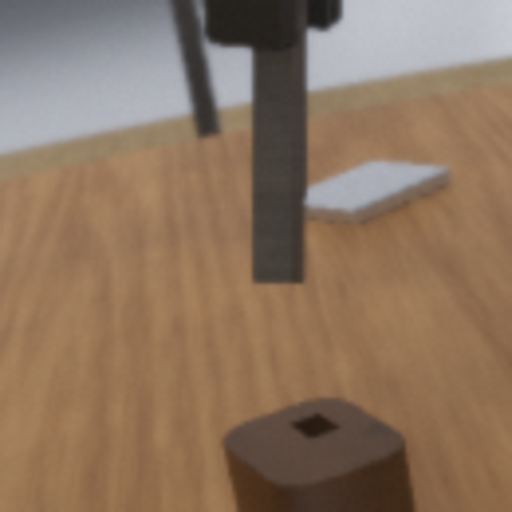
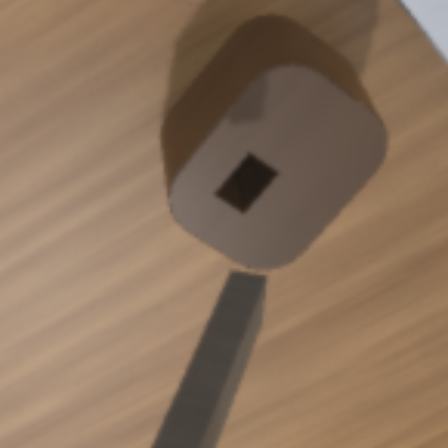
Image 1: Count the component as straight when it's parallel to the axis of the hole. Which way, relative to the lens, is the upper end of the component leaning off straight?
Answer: Away from the lens
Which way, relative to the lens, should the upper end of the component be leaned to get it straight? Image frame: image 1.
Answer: Toward the lens
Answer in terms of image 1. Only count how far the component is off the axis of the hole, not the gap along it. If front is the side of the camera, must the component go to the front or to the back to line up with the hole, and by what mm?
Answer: To the front, 4.1 mm.
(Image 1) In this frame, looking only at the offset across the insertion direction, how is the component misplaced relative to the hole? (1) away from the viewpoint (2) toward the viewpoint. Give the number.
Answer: 1
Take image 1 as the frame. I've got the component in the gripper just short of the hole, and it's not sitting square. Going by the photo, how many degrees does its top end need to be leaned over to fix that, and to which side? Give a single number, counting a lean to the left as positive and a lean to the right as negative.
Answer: 11°
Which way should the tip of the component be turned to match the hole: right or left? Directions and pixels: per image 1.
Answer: Right
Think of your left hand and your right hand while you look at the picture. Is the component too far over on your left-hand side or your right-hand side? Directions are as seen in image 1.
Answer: It's too far over on the left-hand side.
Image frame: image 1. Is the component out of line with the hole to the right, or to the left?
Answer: left
